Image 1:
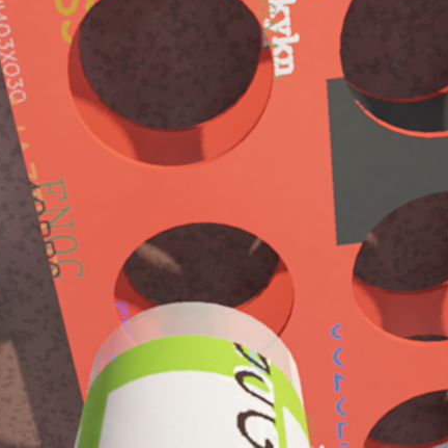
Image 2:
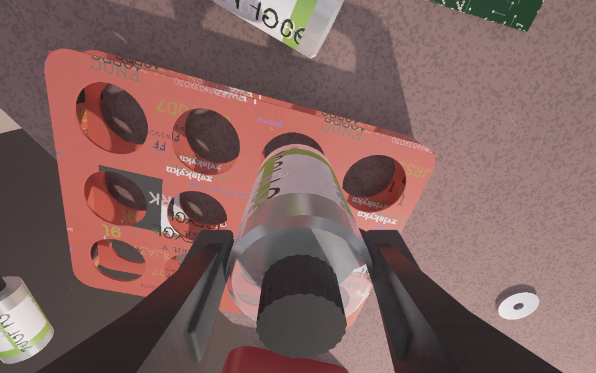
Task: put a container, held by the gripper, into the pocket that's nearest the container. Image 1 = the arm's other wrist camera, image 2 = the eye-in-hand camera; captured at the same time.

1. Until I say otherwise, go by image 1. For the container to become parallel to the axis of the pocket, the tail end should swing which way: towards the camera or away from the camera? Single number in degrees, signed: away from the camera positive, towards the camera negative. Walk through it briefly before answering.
Leading end at [194, 381]
10 mm back along its center line: [193, 422]
If it were straight, that would be at [196, 422]
The difference has a component of 0.3 px towards the camera
At about 4.48 px/mm, that's 0.3 / 4.48 = 0.1 mm
Its tail end leans asin(0.1 / 10) = 1° that way, so its leading end points away from the camera
So: +1
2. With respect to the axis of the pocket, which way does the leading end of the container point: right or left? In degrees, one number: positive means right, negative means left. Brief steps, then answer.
Leading end at [194, 381]
10 mm back along its center line: [193, 422]
If it were straight, that would be at [196, 422]
The difference has a component of 3.2 px left
At about 5.85 px/mm, that's 3.2 / 5.85 = 0.5 mm
Its tail end leans asin(0.5 / 10) = 3° that way, so its leading end points right
So: +3
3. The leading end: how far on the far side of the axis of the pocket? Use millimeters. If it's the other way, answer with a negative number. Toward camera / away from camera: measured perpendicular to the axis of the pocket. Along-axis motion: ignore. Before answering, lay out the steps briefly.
Image 1: leading end at [194, 381], pocket at [203, 300]
Image 2: leading end at [296, 180], pocket at [292, 165]
Let g be the gap along the axis, d the offset away from image 1's camera, and s the offset to the right in image 1
s ≈ -2.6 mm
In image 1 it looks 14.2 mm out along the axis: 0.59 g + 0.81 d + 0.01 s = 14.2
In image 2 it looks 2.0 mm across the axis (right is positive): -0.96 d - 0.27 s = 2.0
Solving: g = 26.0 mm, d = -1.4 mm
So: -1.4
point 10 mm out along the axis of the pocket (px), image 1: [205, 330]
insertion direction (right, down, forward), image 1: [0.01, -0.40, 0.92]
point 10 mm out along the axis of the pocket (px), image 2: [292, 171]
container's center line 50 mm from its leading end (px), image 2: [298, 236]
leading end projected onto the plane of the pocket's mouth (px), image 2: [296, 161]
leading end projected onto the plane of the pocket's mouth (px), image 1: [191, 296]
